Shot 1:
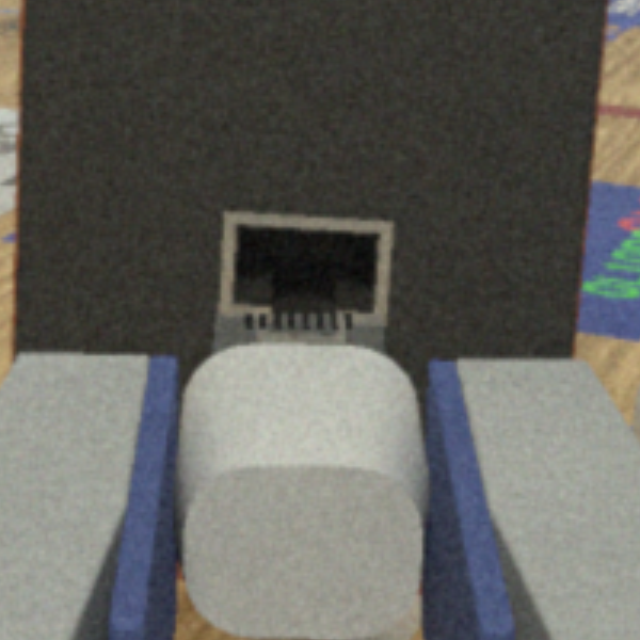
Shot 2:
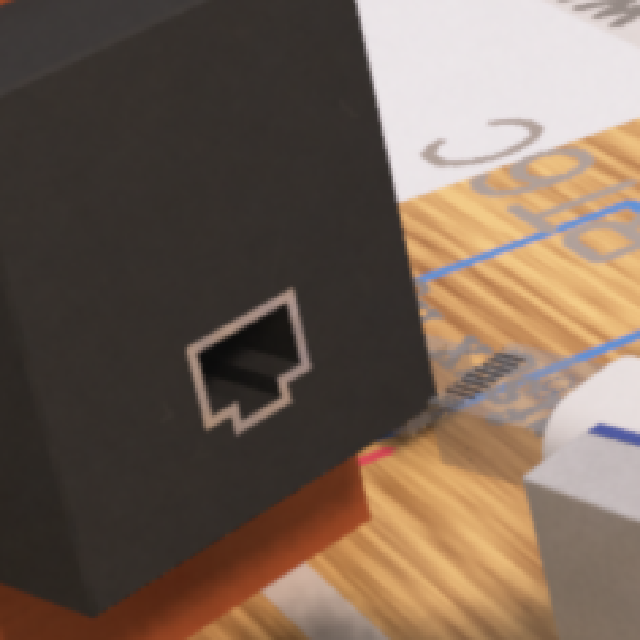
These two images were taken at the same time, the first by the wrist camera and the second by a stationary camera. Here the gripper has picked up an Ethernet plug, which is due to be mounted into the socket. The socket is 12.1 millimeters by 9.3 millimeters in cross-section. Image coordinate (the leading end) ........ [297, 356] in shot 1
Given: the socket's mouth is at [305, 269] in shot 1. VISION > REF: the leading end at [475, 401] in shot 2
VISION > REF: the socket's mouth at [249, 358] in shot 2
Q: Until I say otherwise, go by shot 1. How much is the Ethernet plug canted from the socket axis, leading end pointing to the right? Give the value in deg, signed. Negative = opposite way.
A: -1
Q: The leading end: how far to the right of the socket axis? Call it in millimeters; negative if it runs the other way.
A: 0
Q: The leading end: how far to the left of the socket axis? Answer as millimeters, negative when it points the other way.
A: 0
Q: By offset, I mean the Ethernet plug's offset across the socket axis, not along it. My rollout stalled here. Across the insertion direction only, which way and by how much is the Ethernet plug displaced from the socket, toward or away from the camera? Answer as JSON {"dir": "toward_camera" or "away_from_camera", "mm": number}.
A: {"dir": "toward_camera", "mm": 3}
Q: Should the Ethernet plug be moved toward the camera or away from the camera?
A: away from the camera
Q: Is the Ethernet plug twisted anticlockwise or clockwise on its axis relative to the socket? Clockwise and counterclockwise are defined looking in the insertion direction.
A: Anticlockwise
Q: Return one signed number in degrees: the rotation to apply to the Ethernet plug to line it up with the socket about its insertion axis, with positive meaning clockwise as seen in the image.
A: 2
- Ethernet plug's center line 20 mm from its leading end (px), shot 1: [300, 457]
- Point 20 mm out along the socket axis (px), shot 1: [302, 341]
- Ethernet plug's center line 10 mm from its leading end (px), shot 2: [555, 423]
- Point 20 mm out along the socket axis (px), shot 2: [391, 399]
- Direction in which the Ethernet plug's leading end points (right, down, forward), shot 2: [-0.81, -0.18, 0.56]
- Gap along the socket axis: 32 mm
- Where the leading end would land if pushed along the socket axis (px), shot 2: [241, 335]
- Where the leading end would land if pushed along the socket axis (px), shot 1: [303, 236]
